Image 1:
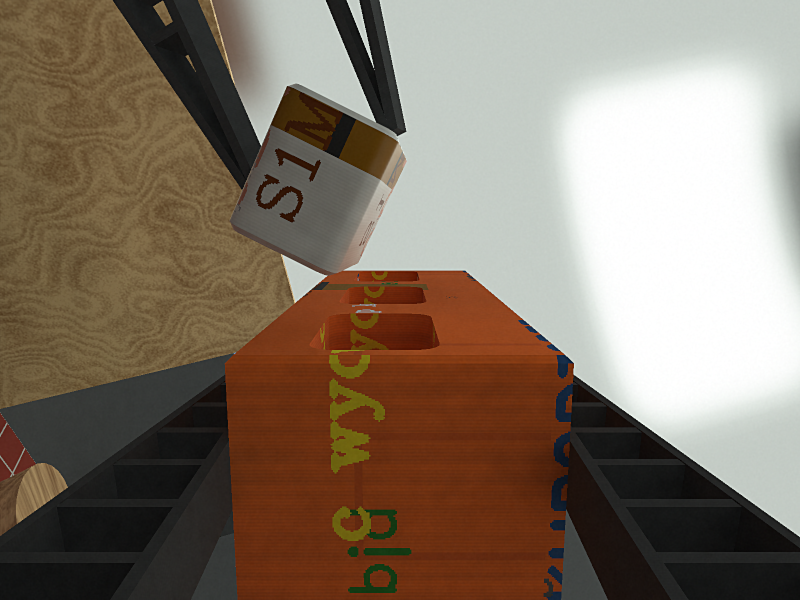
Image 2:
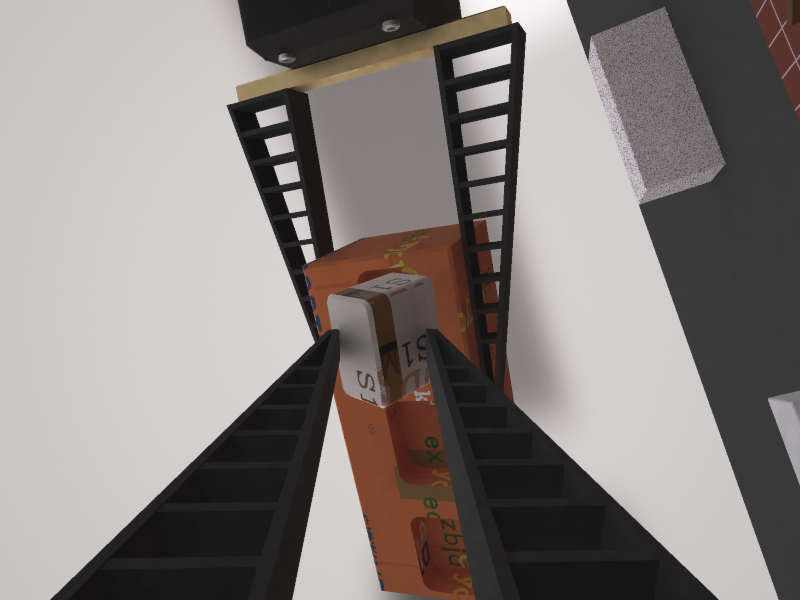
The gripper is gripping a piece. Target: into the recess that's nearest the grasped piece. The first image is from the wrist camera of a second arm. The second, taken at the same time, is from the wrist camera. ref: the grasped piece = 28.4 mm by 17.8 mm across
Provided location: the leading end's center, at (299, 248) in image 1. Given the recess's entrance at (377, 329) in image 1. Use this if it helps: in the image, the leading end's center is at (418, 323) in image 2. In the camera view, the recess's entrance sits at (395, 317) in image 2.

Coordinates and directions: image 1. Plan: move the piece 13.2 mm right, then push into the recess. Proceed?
Not yet. Swing the piece's back end 26° left and 4° to the far side, pivoting on its leading end. Twist it 4° counterclockwise, as seen from its back end. Then make that move, and guide it straight in.

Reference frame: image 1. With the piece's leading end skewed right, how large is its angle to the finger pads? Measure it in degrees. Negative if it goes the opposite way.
-48

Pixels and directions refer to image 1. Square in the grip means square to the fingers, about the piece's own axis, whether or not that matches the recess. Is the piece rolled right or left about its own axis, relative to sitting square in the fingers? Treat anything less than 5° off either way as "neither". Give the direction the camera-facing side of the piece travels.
right
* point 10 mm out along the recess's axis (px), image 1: (377, 273)
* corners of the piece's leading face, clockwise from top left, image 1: (229, 228), (279, 227), (353, 264), (327, 276)
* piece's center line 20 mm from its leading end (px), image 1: (350, 139)
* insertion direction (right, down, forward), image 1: [0.00, 0.99, 0.17]
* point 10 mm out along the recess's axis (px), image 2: (382, 328)
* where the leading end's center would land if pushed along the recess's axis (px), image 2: (433, 307)
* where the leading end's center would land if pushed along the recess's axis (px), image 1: (302, 331)

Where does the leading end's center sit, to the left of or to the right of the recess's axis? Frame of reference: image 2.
right

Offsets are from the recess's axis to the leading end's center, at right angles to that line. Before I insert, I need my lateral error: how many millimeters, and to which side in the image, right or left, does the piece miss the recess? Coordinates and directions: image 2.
12.3 mm, right
